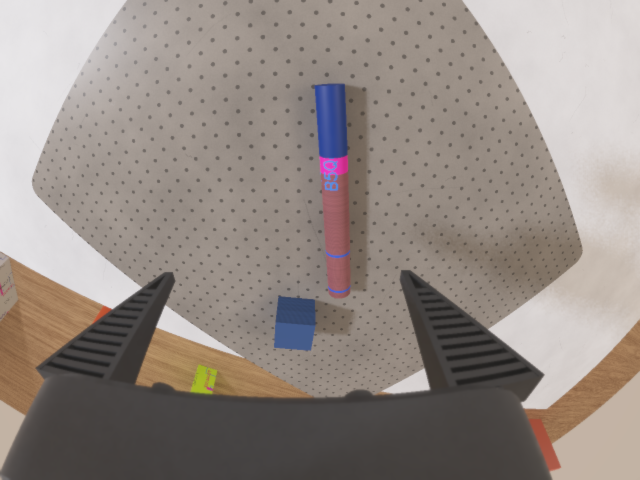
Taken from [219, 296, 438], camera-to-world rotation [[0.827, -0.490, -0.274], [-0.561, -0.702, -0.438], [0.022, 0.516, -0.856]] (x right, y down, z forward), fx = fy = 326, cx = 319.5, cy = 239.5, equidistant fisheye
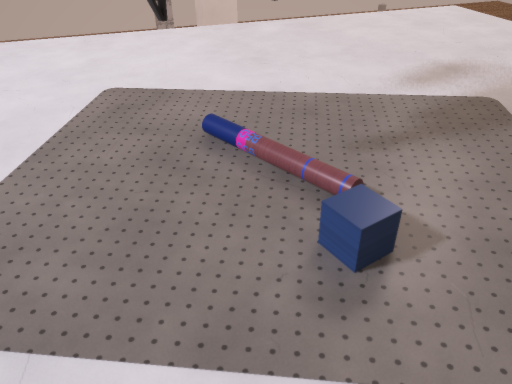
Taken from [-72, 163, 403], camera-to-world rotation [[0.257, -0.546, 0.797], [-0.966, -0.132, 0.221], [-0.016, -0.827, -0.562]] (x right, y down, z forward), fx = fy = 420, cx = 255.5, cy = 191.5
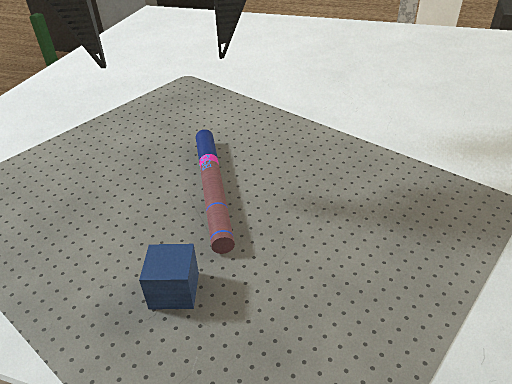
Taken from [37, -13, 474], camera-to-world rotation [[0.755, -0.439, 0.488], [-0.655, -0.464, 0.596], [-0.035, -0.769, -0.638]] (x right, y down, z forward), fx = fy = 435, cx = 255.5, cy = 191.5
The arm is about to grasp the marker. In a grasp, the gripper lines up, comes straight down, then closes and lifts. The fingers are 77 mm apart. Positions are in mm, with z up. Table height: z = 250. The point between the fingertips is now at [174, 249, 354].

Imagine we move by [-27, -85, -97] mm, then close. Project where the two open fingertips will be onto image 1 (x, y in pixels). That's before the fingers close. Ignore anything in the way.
[282, 288] and [388, 286]

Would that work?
Yes

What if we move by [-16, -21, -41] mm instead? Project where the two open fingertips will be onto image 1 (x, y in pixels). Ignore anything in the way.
[211, 269] and [370, 267]

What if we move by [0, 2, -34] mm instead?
[197, 224] and [379, 221]

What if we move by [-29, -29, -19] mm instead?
[194, 318] and [361, 319]

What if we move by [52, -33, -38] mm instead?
[343, 218] and [502, 218]

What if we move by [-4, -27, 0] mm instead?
[219, 328] and [419, 325]

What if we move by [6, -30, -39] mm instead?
[255, 262] and [418, 259]

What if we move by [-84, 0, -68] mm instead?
[131, 269] and [244, 270]

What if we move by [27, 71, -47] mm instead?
[150, 56] and [341, 39]
